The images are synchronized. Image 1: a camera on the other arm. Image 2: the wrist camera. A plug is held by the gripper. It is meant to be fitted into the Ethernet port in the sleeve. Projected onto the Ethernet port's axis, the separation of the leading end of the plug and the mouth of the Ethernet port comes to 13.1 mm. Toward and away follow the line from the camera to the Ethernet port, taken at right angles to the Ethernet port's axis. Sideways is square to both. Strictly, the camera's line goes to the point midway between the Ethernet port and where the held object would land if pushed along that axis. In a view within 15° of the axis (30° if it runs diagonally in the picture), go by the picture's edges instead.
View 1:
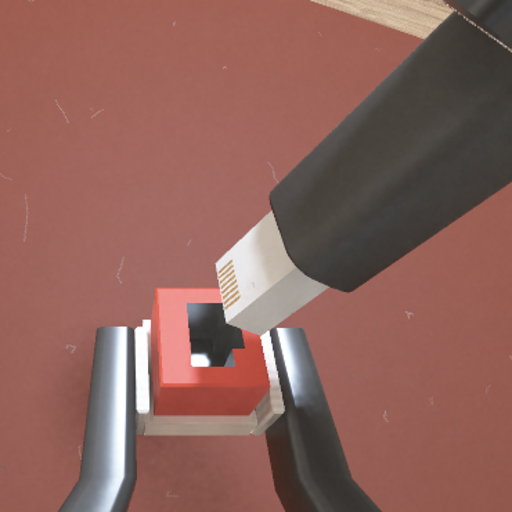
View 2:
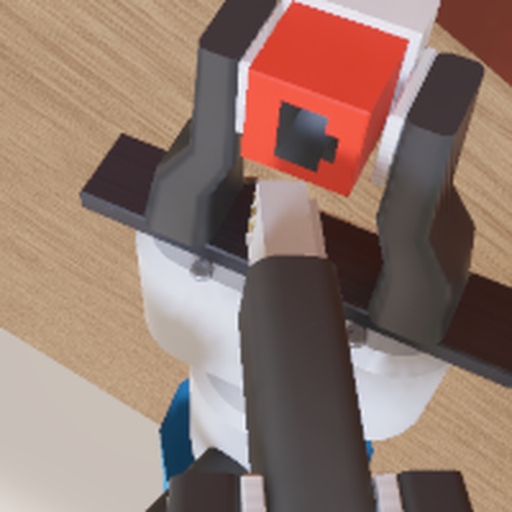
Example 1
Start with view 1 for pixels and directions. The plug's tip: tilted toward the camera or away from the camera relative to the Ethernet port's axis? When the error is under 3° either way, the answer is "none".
toward
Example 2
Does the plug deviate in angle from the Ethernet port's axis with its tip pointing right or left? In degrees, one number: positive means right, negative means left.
-22
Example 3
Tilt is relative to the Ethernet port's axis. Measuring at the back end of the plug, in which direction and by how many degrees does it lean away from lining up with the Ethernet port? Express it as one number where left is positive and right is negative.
-22°
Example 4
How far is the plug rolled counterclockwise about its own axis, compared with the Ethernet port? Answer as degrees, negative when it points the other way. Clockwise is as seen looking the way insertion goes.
-2
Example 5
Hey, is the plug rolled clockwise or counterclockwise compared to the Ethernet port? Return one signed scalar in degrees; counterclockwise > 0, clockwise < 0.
-2
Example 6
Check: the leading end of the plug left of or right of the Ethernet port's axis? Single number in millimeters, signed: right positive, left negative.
2
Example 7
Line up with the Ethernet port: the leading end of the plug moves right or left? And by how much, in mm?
left, 2 mm
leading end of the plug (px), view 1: x=236, y=299
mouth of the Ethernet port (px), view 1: x=209, y=333
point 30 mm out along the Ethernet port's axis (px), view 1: x=248, y=228
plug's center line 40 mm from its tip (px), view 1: x=484, y=92
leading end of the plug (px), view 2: x=275, y=208
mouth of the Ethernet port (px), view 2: x=299, y=137
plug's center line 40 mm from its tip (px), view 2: x=306, y=467
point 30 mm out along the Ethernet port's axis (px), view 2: x=209, y=292
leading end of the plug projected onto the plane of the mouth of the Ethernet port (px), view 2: x=311, y=144
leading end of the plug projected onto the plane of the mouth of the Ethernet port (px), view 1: x=220, y=336
